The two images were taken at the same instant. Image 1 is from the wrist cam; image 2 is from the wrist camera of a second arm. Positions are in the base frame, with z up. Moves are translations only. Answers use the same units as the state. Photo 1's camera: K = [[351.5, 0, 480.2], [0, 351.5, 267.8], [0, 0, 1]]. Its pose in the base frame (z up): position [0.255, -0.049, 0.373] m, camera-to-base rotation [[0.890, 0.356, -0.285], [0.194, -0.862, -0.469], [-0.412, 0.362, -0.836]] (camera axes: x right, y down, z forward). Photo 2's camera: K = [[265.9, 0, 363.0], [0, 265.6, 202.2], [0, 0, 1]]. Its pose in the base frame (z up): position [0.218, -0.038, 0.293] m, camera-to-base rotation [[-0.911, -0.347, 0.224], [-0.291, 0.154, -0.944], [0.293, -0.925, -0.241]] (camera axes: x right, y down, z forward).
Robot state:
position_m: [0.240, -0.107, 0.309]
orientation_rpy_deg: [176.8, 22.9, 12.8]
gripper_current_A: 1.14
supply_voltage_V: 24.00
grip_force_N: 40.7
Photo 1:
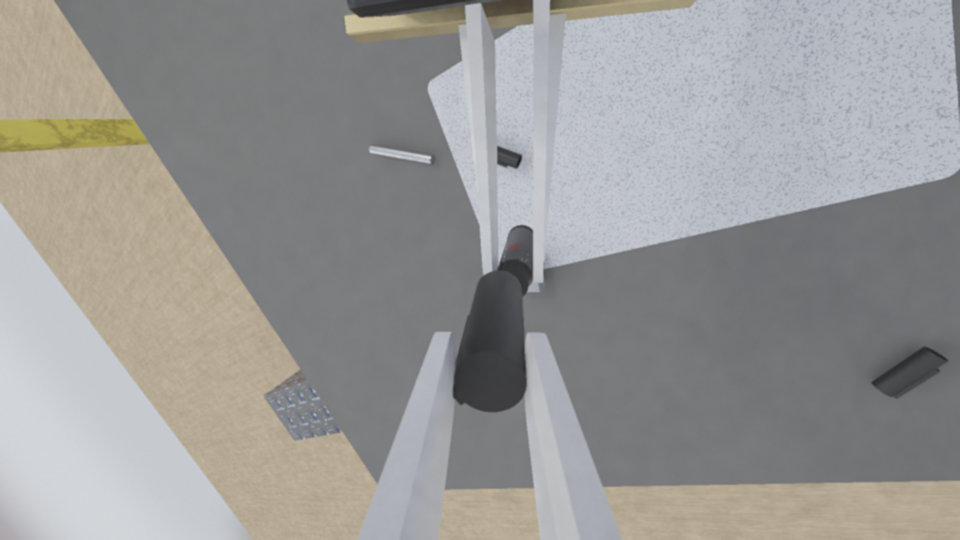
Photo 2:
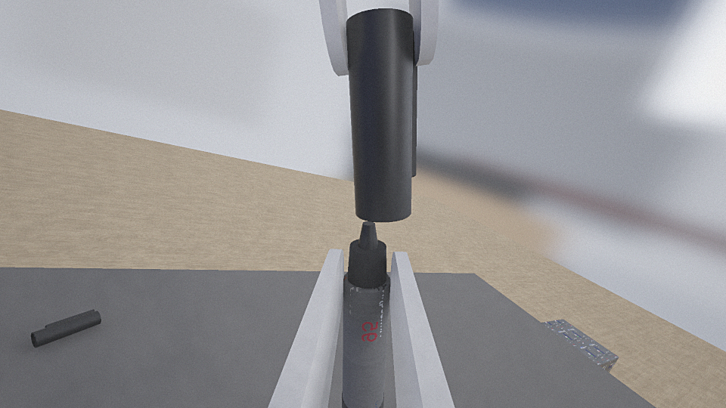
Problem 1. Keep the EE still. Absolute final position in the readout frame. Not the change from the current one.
[0.240, -0.107, 0.309]
